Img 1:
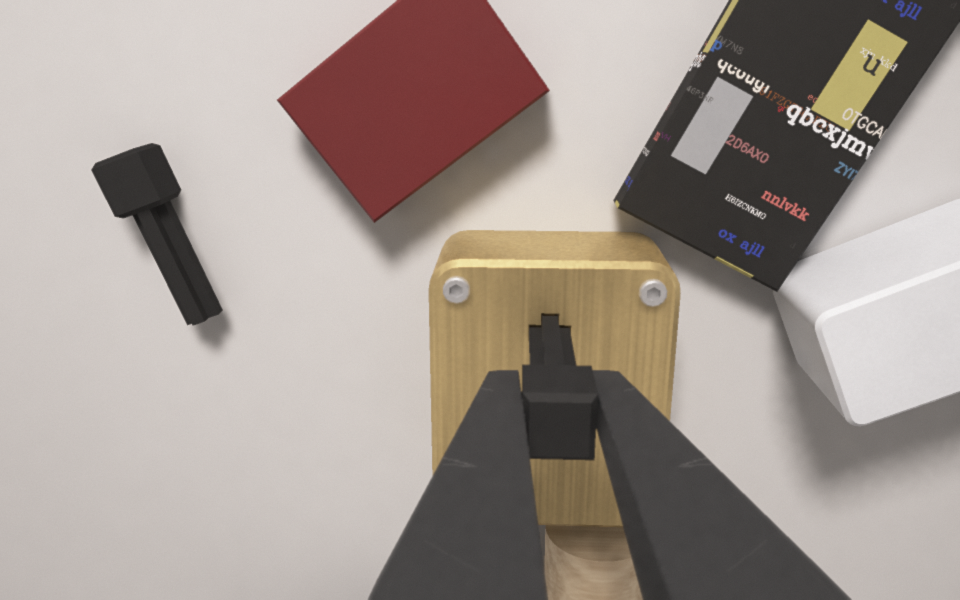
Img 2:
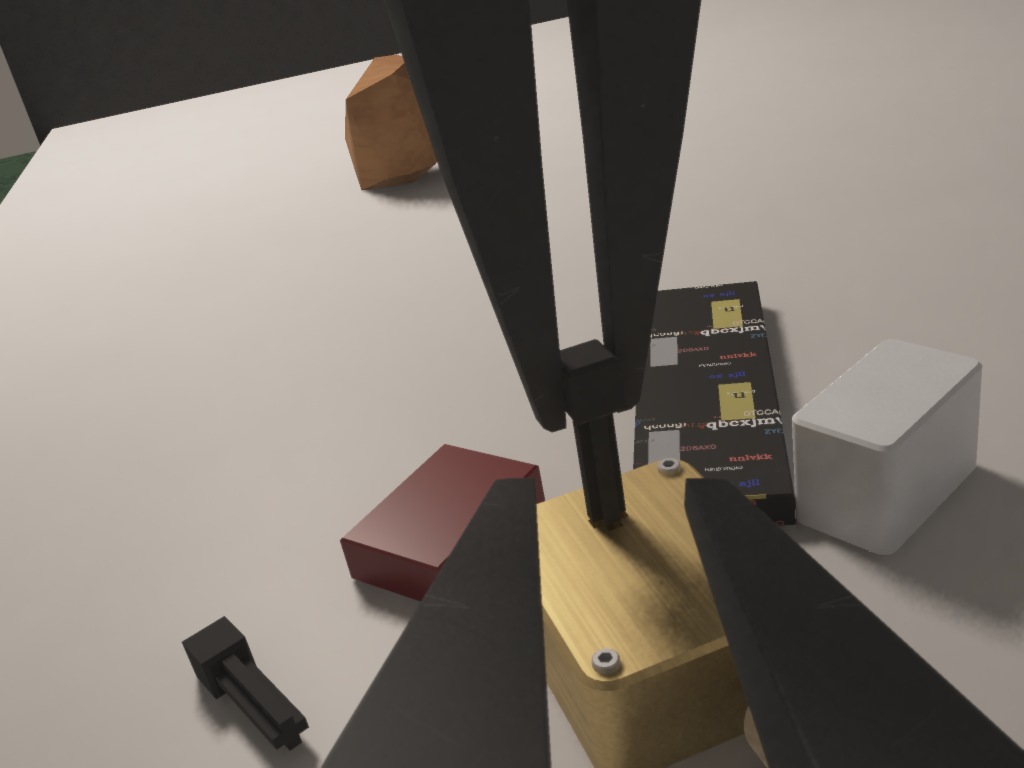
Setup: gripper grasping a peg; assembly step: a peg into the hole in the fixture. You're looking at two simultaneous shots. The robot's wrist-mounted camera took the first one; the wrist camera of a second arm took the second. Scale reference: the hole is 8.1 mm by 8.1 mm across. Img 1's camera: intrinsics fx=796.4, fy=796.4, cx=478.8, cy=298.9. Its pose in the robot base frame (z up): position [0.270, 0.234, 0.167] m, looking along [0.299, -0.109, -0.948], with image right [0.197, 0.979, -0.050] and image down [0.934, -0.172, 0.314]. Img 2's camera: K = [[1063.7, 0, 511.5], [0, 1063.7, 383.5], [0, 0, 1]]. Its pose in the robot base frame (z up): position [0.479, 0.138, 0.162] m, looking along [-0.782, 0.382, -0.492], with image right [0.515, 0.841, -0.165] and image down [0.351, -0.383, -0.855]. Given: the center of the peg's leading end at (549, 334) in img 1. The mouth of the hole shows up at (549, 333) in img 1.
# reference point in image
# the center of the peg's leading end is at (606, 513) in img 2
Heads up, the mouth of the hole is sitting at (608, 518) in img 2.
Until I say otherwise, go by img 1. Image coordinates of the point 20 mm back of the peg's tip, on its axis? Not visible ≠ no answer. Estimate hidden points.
(553, 378)
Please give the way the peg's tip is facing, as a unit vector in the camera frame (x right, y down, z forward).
[0.04, -0.31, 0.95]
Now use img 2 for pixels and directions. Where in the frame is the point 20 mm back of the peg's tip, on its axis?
(595, 433)
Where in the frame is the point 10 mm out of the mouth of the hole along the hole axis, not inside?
(602, 479)
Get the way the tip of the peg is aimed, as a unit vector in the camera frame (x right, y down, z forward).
[0.16, 0.86, 0.49]
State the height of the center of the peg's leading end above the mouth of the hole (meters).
0.0012
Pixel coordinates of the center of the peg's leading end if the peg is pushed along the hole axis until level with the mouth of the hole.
(607, 517)
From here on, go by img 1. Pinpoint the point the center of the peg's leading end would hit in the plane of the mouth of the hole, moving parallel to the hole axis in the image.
(549, 332)
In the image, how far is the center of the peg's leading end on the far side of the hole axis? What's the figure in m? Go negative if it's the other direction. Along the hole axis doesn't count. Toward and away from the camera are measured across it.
-0.0002
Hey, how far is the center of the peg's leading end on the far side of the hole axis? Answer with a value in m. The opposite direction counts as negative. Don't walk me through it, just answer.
-0.0002
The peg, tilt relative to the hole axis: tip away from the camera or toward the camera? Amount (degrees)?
0.0°
